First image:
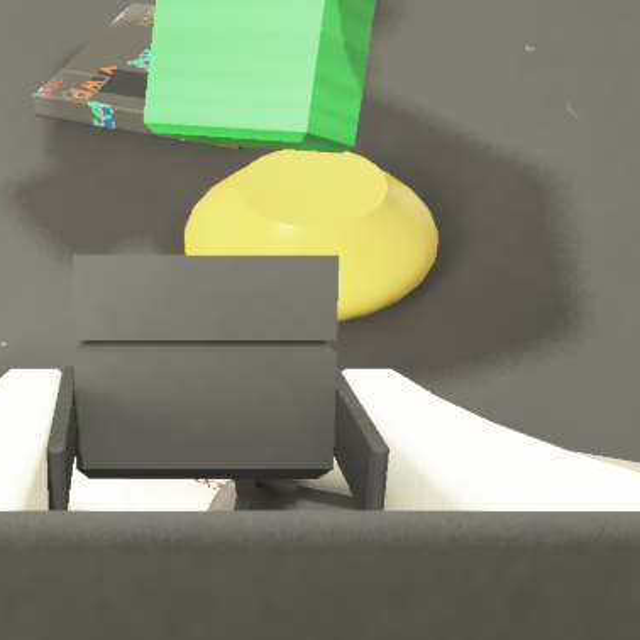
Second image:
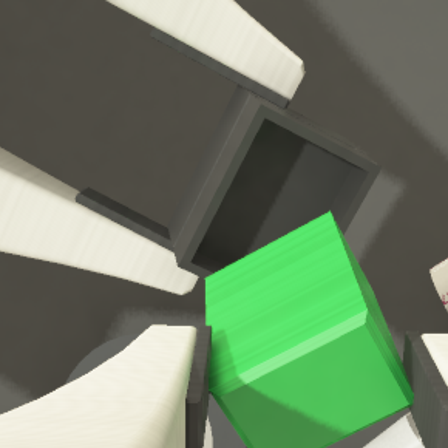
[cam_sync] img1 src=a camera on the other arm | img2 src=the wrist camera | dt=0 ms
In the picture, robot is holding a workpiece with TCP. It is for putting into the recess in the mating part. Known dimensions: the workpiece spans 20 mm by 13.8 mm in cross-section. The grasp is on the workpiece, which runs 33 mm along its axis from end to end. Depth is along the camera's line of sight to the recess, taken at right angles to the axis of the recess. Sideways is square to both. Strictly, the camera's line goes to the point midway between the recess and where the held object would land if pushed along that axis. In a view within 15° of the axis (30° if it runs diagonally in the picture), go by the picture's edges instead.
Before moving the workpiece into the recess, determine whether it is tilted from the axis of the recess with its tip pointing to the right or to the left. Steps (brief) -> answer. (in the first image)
Tip at (248, 143)
10 mm back along its center line: (259, 51)
If it were straight, that would be at (249, 51)
The difference has a component of 10.1 px to the right
At about 8.96 px/mm, that's 10.1 / 8.96 = 1.1 mm
Its tail end leans asin(1.1 / 10) = 6° that way, so its tip points to the left
Answer: Left
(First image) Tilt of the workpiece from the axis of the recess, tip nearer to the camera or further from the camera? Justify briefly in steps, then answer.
Tip at (248, 143)
10 mm back along its center line: (259, 51)
If it were straight, that would be at (249, 51)
The difference has a component of 0.7 px nearer to the camera
At about 1.78 px/mm, that's 0.7 / 1.78 = 0.4 mm
Its tail end leans asin(0.4 / 10) = 2° that way, so its tip points further from the camera
Answer: Further
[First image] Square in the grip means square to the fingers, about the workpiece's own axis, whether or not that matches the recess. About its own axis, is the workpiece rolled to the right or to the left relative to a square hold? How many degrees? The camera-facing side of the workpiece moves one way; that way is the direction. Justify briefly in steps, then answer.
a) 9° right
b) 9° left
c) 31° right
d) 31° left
Across its tip, its midline runs from (180, 138) to (322, 148)
Square in the fingers, that would run from (207, 143) to (294, 142)
So it's rolled about 31° to the right
Answer: c
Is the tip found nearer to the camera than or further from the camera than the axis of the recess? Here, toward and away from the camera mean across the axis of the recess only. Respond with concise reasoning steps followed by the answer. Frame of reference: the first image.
The first image: tip at (248, 143), recess at (199, 255)
The second image: tip at (288, 281), recess at (279, 217)
Let g be the gap along the axis, d the offset away from the first image's camera, and s the offset to the right in the first image
s ≈ 5.3 mm
In the first image it looks 12.6 mm out along the axis: 1.0 g = 12.6
In the second image it looks 8.4 mm out along the axis: 0.32 g + 0.86 d + 0.39 s = 8.4
Solving: g = 12.6 mm, d = 2.7 mm
Answer: Further
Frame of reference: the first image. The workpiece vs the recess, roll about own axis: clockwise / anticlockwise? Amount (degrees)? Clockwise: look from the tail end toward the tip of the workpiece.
33° clockwise
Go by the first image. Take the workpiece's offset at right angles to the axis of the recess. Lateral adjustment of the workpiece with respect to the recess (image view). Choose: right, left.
Left
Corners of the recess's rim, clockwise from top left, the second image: (264, 117), (369, 172), (292, 308), (190, 262)
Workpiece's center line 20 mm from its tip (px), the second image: (303, 346)
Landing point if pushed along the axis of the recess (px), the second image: (273, 254)
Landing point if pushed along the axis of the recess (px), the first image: (246, 255)
